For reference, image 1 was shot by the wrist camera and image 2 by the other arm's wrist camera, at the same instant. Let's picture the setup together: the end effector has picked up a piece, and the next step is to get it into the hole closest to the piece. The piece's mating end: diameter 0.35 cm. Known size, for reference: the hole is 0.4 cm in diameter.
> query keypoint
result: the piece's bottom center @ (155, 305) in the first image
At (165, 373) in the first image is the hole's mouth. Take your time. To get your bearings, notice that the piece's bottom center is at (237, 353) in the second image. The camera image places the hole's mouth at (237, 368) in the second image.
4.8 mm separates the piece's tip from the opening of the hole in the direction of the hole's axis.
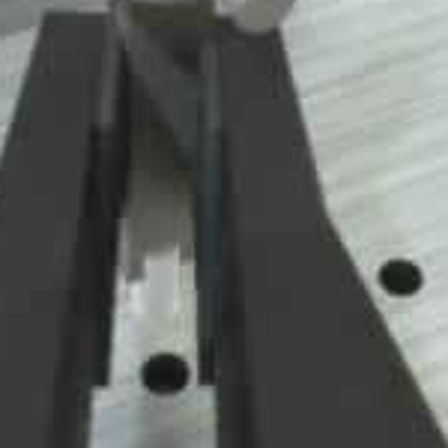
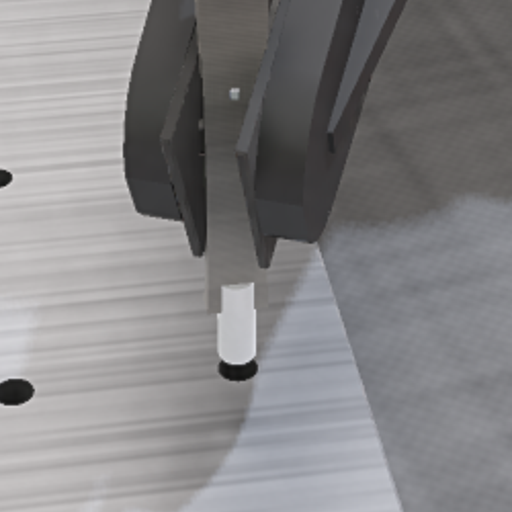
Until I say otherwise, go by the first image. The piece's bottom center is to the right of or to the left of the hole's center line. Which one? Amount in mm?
Left, 1 mm

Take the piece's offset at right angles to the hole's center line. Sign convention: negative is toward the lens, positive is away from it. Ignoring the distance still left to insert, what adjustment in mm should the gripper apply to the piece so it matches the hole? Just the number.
-3

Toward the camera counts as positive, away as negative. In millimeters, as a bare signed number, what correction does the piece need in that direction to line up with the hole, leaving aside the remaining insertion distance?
3
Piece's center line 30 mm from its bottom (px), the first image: (161, 42)
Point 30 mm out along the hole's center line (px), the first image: (172, 130)
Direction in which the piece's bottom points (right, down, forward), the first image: [-0.08, 0.69, 0.72]
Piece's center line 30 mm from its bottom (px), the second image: (232, 62)
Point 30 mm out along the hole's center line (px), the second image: (234, 93)
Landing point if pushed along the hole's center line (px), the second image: (237, 391)
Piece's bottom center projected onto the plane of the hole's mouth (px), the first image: (154, 338)
